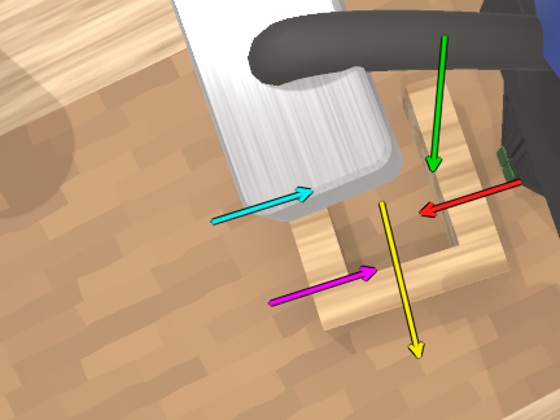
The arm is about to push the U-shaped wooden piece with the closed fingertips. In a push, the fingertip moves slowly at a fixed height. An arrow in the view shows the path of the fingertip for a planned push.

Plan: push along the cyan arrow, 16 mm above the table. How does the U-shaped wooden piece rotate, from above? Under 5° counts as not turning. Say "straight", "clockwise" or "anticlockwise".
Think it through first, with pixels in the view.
The push goes from (213, 221) to (309, 191).
In the view, it goes mostly right.
The center of mass is at (388, 221).
The push's line passes above the center of mass.
Pushing right, above the center of mass, turns it clockwise.
Answer: clockwise
